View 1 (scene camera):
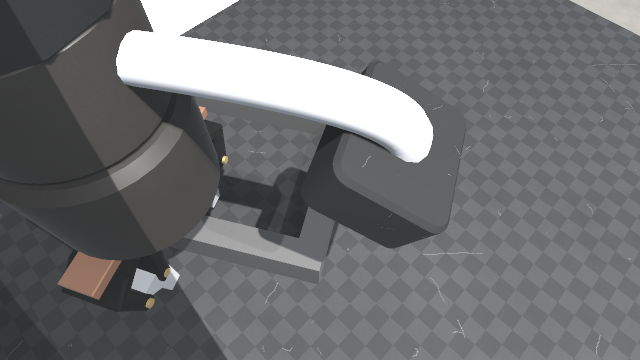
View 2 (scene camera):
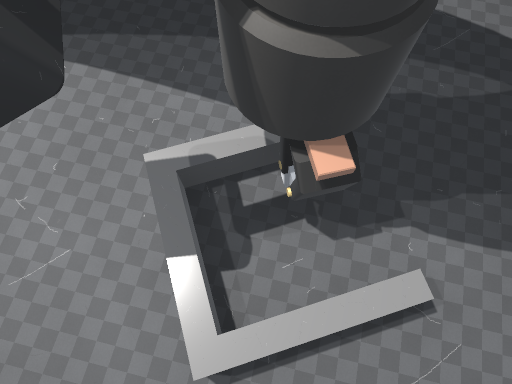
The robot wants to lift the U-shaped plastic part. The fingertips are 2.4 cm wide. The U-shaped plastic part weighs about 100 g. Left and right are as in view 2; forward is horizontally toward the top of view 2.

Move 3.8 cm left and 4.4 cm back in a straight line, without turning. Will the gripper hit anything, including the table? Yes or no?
Yes
